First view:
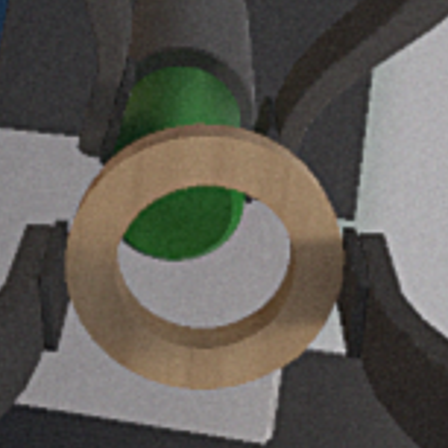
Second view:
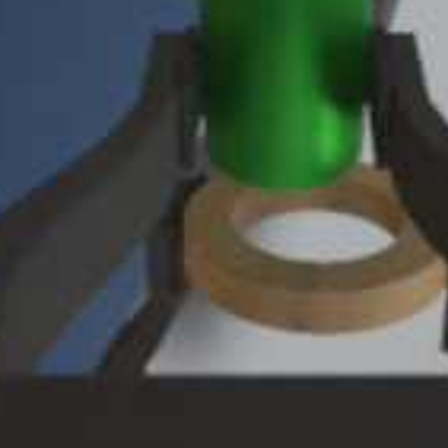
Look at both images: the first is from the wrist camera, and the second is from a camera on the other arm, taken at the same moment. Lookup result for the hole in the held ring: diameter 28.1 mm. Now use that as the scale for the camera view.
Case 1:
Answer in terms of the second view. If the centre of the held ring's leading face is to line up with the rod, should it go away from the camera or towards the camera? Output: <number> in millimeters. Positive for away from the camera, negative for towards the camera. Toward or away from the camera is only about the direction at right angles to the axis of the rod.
0.3

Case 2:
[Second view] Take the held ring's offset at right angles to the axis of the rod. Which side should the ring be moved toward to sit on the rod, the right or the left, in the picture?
left

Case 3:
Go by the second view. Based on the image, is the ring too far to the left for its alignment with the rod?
No

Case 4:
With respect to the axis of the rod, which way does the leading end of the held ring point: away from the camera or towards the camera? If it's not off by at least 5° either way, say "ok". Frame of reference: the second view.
Away

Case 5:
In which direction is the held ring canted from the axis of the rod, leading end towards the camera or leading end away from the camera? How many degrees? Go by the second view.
Away, 10°
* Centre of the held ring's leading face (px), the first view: [204, 251]
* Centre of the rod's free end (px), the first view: [172, 208]
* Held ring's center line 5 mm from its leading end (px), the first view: [205, 263]
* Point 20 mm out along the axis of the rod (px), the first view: [166, 272]
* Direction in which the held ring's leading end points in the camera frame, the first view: [-0.05, -0.33, 0.94]
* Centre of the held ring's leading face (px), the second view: [318, 214]
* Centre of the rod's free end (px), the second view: [283, 150]
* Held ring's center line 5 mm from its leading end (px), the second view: [317, 241]
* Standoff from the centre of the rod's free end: 12.0 mm
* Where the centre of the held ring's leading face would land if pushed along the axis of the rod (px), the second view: [320, 153]
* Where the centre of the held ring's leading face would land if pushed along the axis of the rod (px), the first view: [205, 214]
